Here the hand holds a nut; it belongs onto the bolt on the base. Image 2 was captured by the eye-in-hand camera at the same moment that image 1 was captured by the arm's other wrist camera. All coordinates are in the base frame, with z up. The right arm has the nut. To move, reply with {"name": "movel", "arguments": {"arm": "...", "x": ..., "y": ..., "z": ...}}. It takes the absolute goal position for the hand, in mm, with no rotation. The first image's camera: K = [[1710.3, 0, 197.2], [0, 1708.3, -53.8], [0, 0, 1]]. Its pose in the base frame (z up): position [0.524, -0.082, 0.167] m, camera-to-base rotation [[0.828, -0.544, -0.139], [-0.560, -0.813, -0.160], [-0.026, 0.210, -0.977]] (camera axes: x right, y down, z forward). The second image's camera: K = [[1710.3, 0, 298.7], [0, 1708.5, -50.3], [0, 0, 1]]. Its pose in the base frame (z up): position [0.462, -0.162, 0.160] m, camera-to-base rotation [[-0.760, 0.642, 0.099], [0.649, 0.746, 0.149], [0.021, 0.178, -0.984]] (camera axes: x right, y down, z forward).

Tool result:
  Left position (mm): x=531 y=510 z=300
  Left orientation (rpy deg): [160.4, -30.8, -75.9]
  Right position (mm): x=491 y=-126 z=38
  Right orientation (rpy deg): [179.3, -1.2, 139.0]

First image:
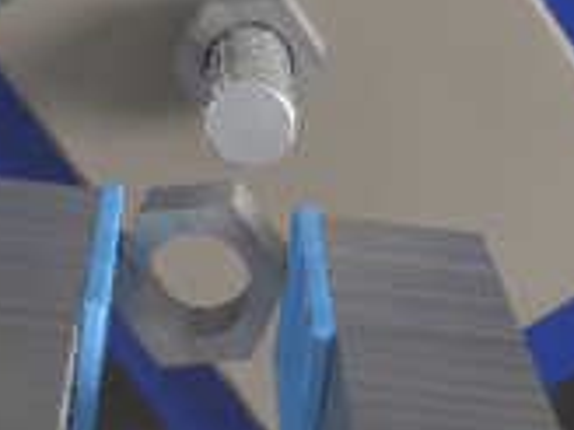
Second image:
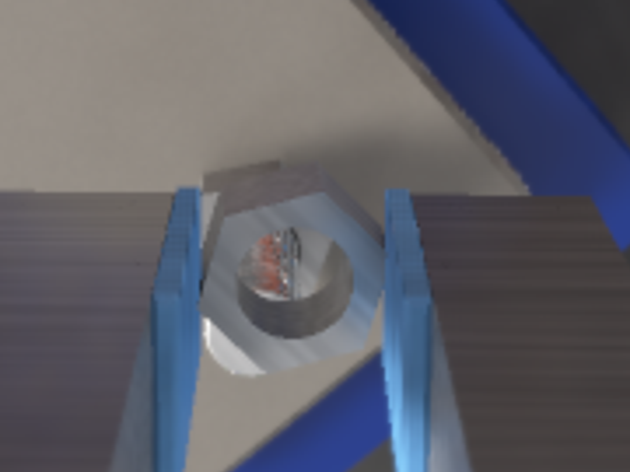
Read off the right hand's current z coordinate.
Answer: 38
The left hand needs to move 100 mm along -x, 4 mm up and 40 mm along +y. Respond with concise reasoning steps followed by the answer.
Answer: Now at x=531 y=510 z=300
Move by x=-100 y=40 z=4
x: 531 - 100 = 431
y: 510 + 40 = 550
z: 300 + 4 = 304
=> {"name": "movel", "arguments": {"arm": "left", "x": 431, "y": 550, "z": 304}}
